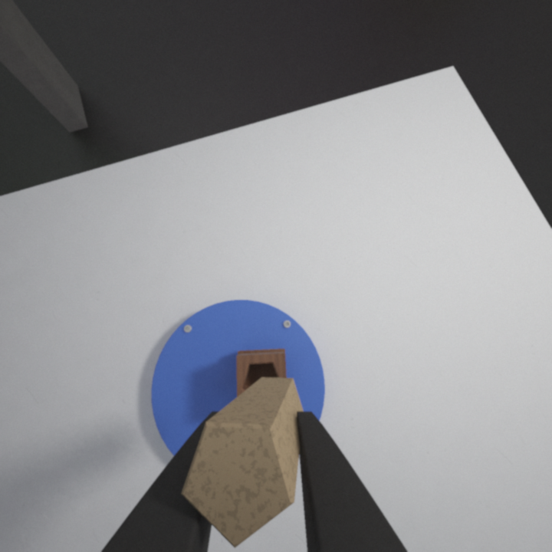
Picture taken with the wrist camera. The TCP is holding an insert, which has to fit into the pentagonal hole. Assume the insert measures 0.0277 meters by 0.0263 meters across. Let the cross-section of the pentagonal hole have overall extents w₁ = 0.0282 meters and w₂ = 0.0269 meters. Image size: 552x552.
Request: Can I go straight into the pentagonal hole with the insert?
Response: Not yet. Swing the insert's rear end 8 deg to the right, pivoting on its tip. Turn it 3 deg anticlockwise, as seen from its rear end. Shift the insert 10 mm to the left and 2 mm toward the top of the picture. Then guide it straight in.

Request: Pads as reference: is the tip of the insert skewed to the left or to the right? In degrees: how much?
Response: 8 deg right
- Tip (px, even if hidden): [277, 400]
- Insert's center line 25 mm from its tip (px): [270, 412]
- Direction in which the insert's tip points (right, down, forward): [0.12, 0.22, 0.97]
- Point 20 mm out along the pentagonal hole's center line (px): [260, 385]

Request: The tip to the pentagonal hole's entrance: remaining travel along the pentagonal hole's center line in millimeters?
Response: Hard to tell when looking along the axis: about 42 to 64 mm. A look from the side would help.
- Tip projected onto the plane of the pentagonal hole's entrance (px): [275, 384]
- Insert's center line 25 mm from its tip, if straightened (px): [278, 412]
